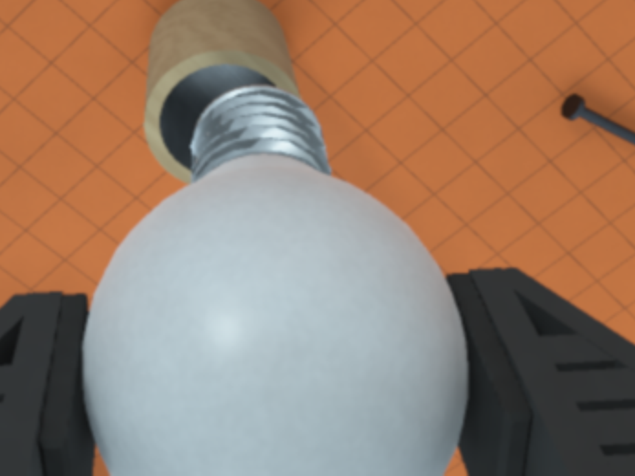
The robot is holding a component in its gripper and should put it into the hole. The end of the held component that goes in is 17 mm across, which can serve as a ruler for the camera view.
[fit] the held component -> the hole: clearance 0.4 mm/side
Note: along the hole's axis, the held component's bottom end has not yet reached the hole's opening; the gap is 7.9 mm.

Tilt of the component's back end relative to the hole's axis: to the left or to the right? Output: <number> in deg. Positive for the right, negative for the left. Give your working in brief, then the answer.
Leading end at [257, 139]
30 mm back along its center line: [268, 300]
If it were straight, that would be at [283, 299]
The difference has a component of 14.7 px to the left
At about 10.29 px/mm, that's 14.7 / 10.29 = 1.4 mm
Its back end leans asin(1.4 / 30) = 3° that way, so its leading end points to the right
Answer: -3
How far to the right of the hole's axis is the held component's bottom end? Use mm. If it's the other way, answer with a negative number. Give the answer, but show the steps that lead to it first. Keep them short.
Leading end at [257, 139], hole at [224, 123]
Gap along the axis ≈ 7.9 mm
Pushed straight in, it lands at [252, 109]
Its miss has a component of 30.0 px to the right
Scale that way ≈ 7.33 px/mm
Offset = 30.0 / 7.33 = 4.1 mm
Answer: 4.1
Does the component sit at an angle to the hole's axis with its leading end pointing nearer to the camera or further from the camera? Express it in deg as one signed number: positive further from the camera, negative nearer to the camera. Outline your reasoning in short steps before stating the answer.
Leading end at [257, 139]
30 mm back along its center line: [268, 300]
If it were straight, that would be at [283, 299]
The difference has a component of 0.2 px nearer to the camera
At about 8.14 px/mm, that's 0.2 / 8.14 = 0.0 mm
Its back end leans asin(0.0 / 30) = 0° that way
Answer: 0
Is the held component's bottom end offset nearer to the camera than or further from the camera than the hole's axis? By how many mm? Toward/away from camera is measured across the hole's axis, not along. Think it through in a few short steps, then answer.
Leading end at [257, 139], hole at [224, 123]
Gap along the axis ≈ 7.9 mm
Pushed straight in, it lands at [252, 109]
Its miss has a component of 9.4 px nearer to the camera
Scale that way ≈ 6.41 px/mm
Offset = 9.4 / 6.41 = 1.5 mm
Answer: 1.5 mm nearer
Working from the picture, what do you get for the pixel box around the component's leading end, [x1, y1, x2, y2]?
[197, 86, 317, 190]
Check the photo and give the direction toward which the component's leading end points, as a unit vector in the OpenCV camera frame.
[0.01, -0.40, 0.91]
